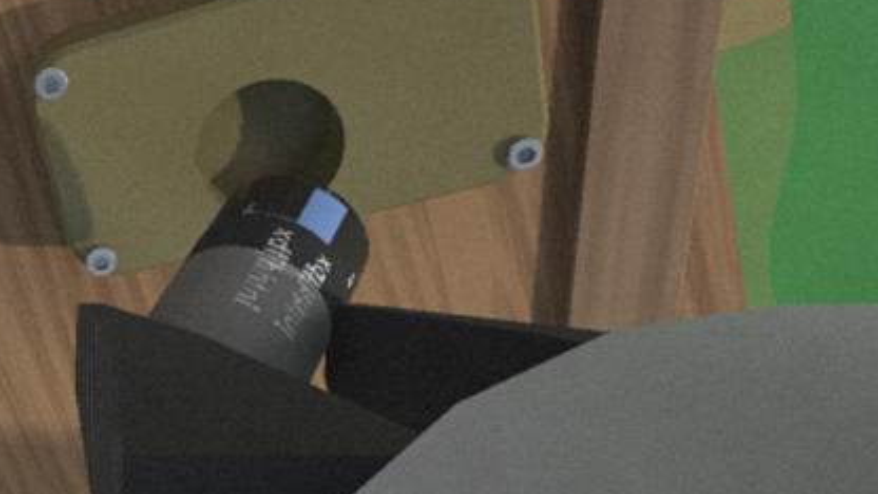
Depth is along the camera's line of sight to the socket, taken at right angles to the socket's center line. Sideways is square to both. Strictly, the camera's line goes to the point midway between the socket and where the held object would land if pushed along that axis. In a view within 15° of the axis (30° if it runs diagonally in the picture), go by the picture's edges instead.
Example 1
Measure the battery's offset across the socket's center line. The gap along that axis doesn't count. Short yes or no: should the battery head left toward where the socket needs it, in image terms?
No

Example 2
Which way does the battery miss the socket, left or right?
left

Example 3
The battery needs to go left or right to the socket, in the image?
Right

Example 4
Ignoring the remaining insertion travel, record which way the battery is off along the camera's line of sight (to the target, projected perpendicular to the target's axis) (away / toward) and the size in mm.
Away, 5.8 mm

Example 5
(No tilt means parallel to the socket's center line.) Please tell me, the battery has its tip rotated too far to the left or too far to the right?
Too far to the right.

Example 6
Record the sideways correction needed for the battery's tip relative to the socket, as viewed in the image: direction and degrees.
Left, 30°
